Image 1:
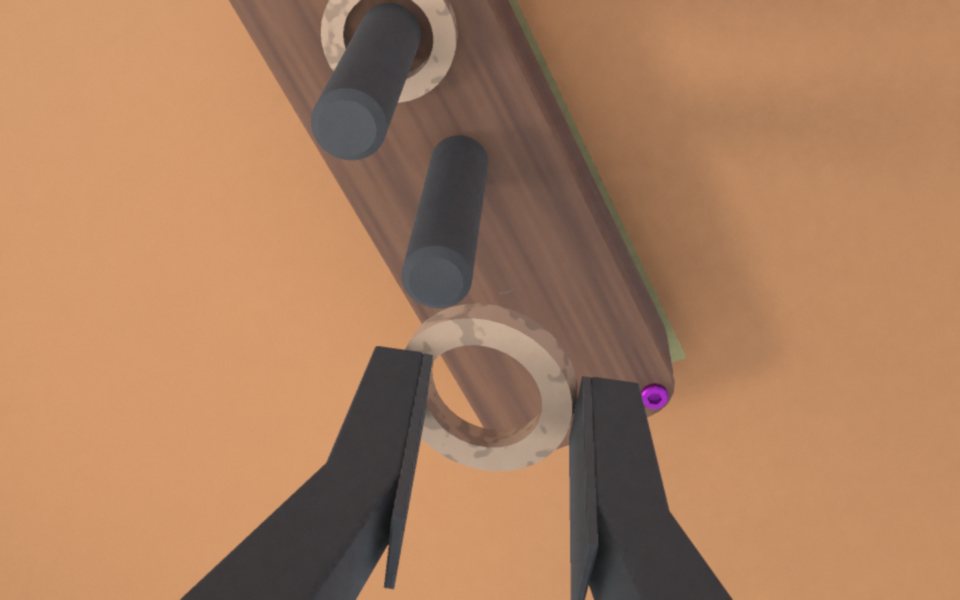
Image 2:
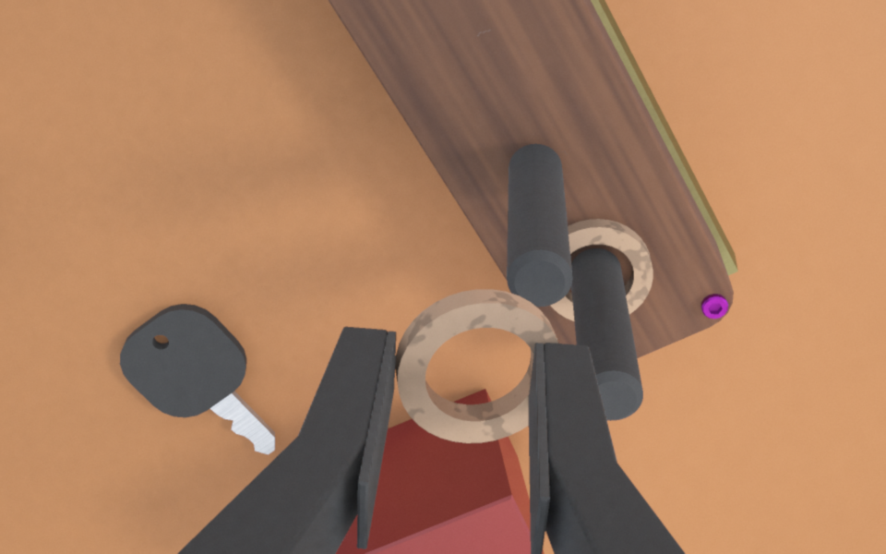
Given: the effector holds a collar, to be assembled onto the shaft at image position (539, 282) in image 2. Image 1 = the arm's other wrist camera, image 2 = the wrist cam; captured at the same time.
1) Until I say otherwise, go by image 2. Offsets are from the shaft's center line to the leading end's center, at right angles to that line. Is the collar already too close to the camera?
Yes

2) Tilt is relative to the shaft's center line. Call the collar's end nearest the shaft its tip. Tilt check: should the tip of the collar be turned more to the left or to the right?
right

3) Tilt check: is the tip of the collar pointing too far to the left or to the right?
left

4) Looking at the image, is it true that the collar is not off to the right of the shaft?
Yes

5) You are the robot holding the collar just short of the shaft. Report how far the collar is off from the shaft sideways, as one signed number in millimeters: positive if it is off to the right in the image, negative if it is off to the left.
-9.9 mm

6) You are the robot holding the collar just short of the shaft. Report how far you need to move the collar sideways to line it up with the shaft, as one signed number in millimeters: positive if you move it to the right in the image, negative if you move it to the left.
+9.9 mm
